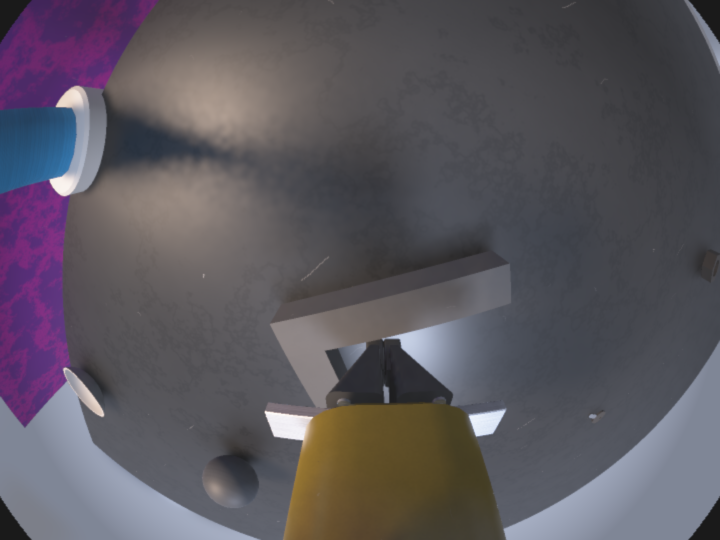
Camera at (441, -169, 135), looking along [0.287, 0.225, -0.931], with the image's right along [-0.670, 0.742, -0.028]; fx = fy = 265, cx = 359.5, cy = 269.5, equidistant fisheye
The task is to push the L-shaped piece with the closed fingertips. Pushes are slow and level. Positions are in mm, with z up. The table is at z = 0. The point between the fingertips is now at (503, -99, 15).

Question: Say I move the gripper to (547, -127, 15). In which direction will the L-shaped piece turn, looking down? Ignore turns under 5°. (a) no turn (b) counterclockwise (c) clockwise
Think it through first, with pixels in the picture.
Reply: The push goes from (382, 346) to (298, 362).
In the picture, it goes mostly left.
The center of mass is at (364, 347). Projected to the push's height, it's at (364, 352).
The push's line passes through the center of mass.
Pushing left, through the center of mass, slides it with almost no turn.
Answer: a

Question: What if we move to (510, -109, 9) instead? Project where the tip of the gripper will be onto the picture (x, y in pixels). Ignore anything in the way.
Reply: (362, 337)

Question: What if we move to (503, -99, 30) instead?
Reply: (384, 363)

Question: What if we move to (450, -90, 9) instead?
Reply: (461, 288)

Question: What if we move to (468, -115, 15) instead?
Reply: (409, 287)
